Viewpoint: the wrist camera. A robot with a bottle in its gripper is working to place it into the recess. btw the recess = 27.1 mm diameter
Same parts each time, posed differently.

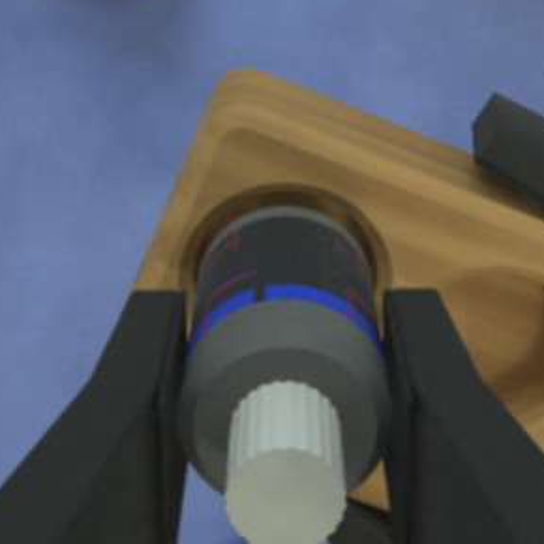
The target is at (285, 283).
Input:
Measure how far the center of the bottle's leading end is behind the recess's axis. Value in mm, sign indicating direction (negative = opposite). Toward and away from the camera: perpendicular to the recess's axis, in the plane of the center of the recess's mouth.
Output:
-1

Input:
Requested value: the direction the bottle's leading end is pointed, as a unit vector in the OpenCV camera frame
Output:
[-0.01, -0.24, 0.97]

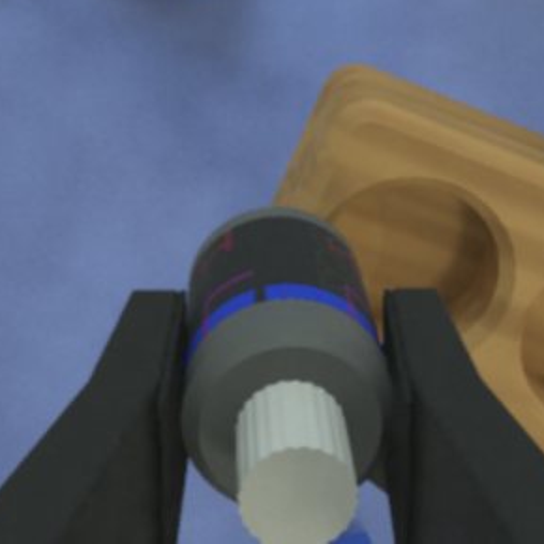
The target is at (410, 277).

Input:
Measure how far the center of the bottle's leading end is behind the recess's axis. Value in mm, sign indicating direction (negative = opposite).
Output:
-3

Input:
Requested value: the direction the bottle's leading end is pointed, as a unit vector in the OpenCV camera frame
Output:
[-0.06, -0.24, 0.97]

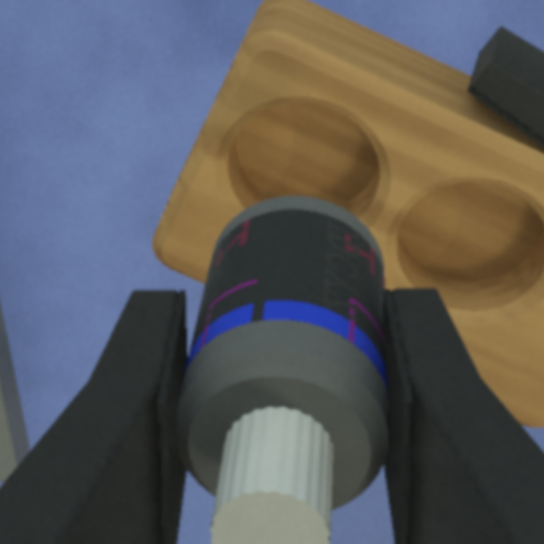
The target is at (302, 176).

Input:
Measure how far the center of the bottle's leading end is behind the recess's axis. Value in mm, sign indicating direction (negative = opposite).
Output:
-6

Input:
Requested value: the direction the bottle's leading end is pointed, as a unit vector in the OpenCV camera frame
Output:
[0.07, -0.39, 0.92]

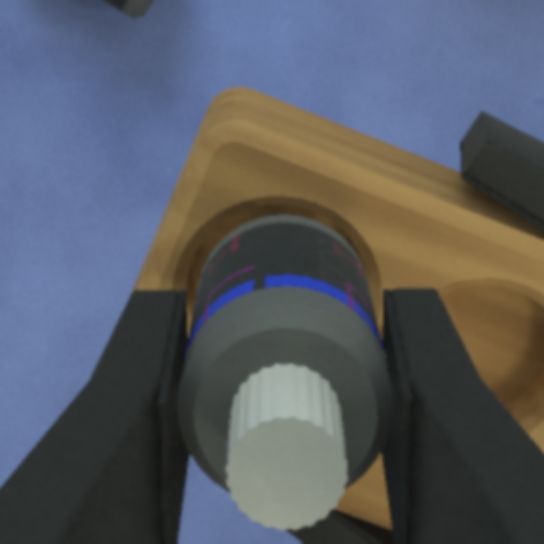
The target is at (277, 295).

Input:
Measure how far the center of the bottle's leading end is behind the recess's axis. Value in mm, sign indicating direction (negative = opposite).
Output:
-2

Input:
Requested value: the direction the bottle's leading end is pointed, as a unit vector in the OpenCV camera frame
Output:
[-0.01, -0.14, 0.99]

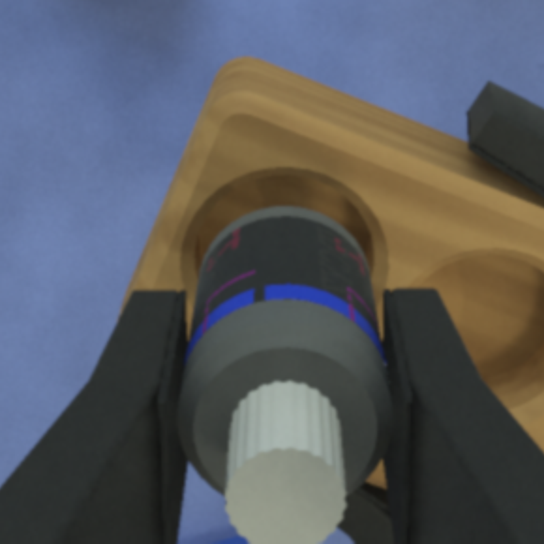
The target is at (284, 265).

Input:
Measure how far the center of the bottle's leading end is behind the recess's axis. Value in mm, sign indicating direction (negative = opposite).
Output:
0

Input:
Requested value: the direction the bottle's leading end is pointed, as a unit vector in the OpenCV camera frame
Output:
[-0.01, -0.24, 0.97]

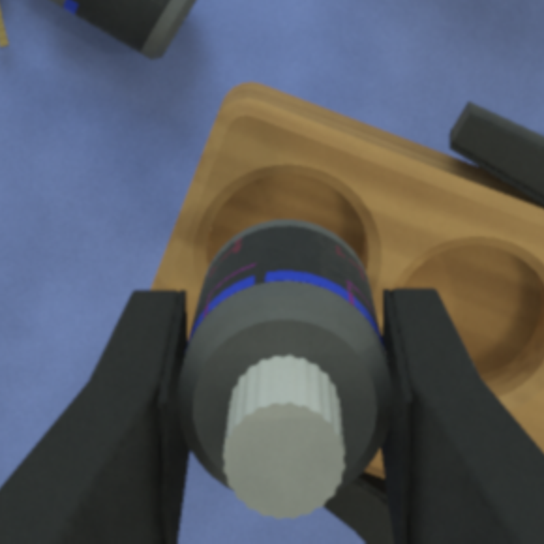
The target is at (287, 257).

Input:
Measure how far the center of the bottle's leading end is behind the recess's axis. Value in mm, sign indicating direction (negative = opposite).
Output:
0

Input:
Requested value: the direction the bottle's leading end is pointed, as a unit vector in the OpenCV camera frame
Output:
[0.00, -0.10, 1.00]

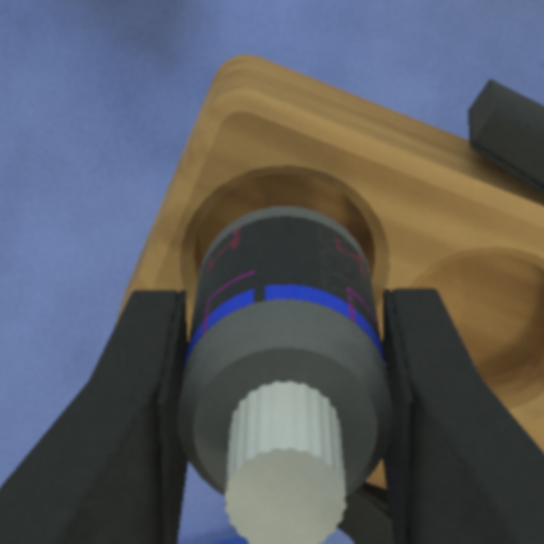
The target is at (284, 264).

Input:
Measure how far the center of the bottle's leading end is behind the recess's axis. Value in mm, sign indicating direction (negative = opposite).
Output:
1

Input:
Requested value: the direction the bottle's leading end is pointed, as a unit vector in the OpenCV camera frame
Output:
[-0.01, -0.24, 0.97]

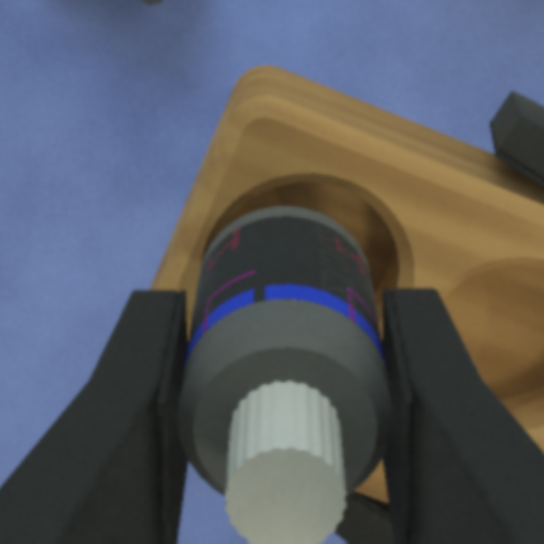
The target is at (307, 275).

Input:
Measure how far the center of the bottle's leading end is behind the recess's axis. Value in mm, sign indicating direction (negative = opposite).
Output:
0

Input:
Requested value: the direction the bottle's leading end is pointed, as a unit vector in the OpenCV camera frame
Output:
[-0.01, -0.24, 0.97]
